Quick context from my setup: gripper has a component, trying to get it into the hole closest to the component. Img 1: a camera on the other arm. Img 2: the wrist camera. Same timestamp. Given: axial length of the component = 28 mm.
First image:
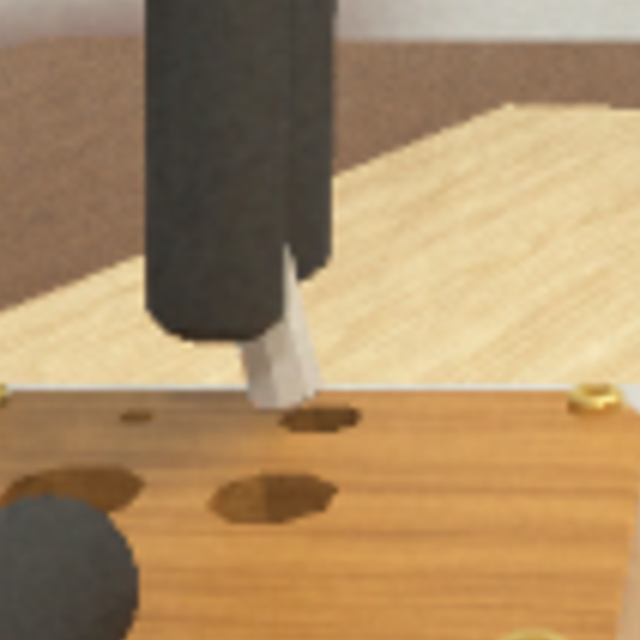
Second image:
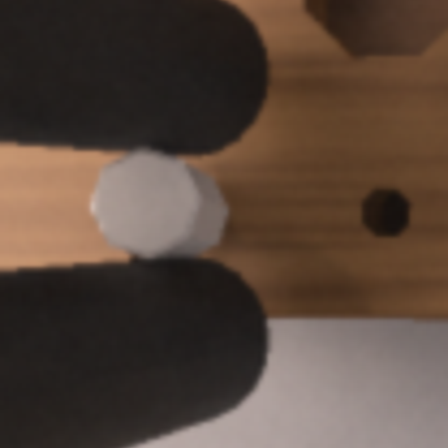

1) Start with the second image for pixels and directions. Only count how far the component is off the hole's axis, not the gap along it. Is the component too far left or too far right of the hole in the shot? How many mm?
Right, 3.4 mm
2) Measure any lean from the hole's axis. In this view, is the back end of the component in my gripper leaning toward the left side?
No
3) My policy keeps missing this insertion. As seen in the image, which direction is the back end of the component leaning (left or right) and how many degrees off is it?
Right, 8 degrees
